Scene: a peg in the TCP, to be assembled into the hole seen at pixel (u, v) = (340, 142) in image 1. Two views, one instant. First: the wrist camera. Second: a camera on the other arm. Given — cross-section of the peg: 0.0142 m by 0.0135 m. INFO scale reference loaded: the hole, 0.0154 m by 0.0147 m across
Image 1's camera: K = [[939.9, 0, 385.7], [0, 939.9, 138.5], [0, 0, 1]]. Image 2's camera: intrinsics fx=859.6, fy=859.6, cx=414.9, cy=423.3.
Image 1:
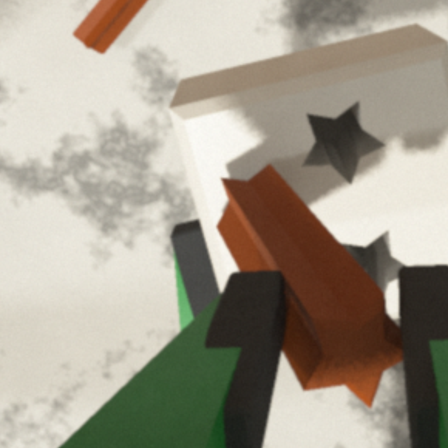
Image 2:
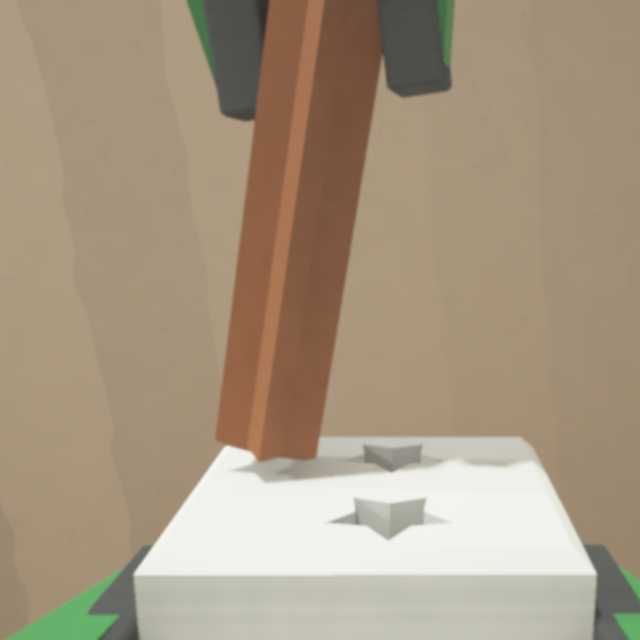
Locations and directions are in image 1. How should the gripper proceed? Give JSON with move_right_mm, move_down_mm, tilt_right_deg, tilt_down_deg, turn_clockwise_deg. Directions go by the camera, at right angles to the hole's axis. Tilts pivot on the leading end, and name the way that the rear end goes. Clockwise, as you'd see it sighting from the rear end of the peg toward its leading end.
{"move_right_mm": 15.8, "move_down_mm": -9.2, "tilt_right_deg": -11, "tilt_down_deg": -1, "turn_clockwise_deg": -1}
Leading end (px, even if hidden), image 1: (251, 201)
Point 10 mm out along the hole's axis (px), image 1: (346, 155)
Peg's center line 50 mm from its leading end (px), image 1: (332, 315)
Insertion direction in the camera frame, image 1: [-0.15, -0.22, 0.96]
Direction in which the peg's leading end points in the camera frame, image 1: [-0.33, -0.22, 0.92]
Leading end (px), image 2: (267, 448)
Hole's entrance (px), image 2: (392, 456)
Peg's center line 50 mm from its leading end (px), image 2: (322, 73)
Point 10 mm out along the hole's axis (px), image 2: (392, 390)
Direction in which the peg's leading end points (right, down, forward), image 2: [-0.19, 0.93, 0.30]
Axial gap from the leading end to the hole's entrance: 2.8 mm
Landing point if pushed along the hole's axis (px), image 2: (268, 468)
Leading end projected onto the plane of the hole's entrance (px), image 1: (251, 196)
